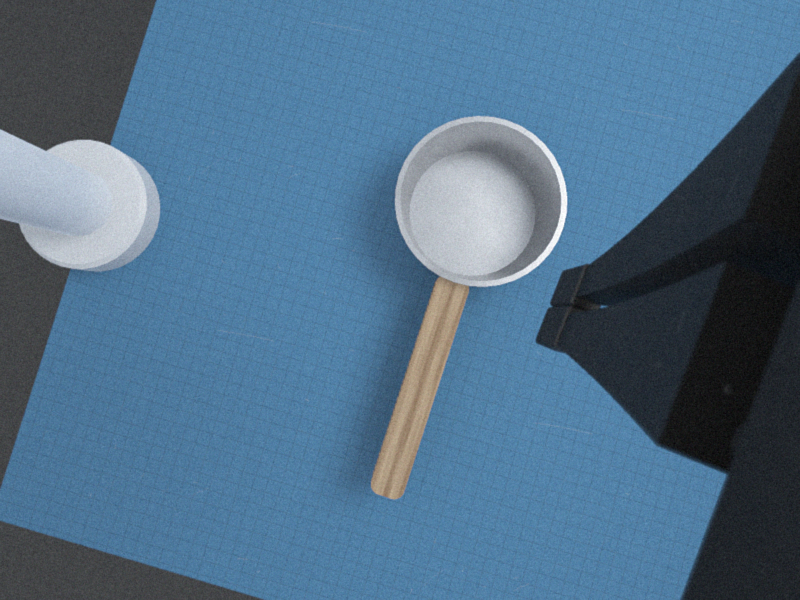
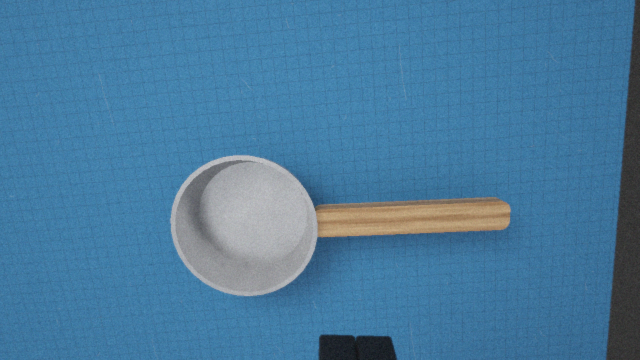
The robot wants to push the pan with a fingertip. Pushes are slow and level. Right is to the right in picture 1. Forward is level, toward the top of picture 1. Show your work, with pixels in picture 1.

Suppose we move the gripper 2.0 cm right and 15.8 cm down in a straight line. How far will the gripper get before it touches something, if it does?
Path of the gripper's tip: (560, 310) to (502, 313)
Height above the table: 19.7 cm to 4.0 cm
Nothing is in the way.
Answer: All the way
